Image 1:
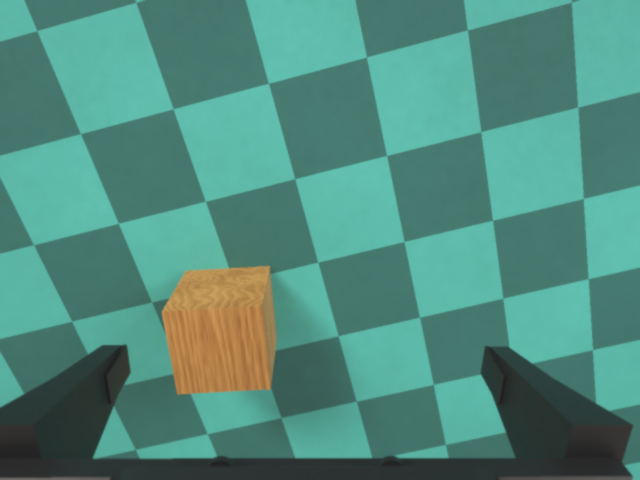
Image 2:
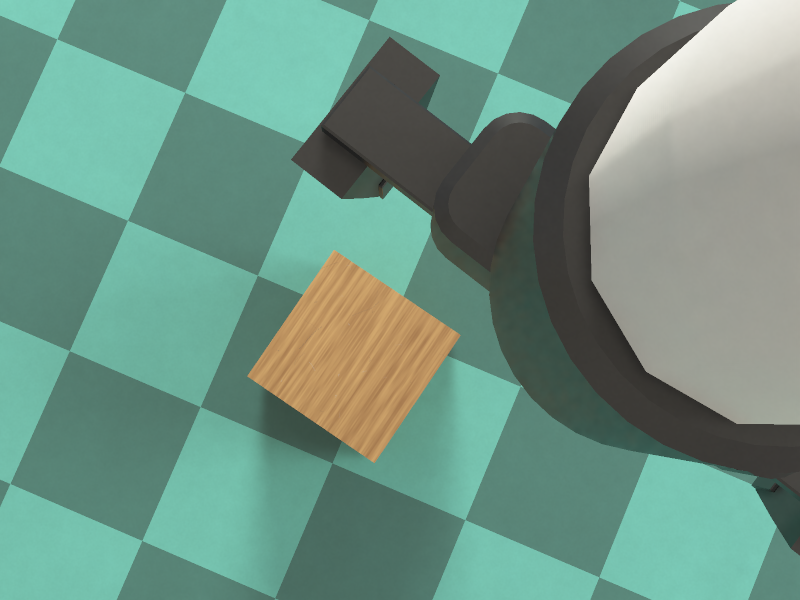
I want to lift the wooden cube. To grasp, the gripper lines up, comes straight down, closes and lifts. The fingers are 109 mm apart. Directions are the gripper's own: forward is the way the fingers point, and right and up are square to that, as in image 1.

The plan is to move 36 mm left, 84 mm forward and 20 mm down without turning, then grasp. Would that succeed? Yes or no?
Yes

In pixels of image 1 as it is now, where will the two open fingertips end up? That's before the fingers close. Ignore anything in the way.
(120, 291) and (346, 293)

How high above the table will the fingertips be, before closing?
20 mm
